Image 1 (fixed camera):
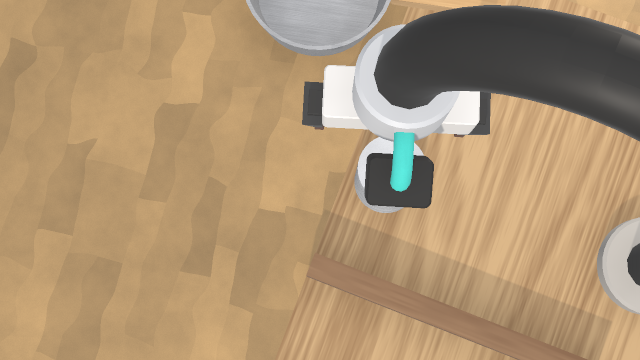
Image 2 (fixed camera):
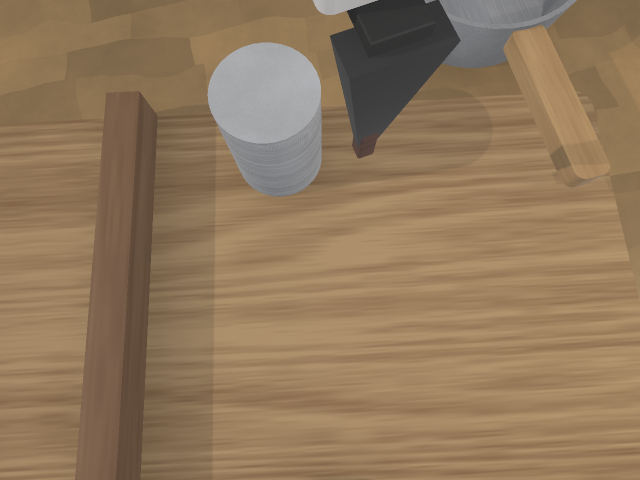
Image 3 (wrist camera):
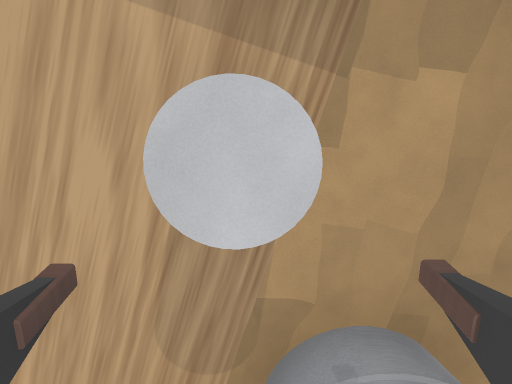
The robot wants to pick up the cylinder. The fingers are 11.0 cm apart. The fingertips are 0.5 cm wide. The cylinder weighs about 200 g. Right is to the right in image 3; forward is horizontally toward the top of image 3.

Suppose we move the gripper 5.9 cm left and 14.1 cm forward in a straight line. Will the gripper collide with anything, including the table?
No.
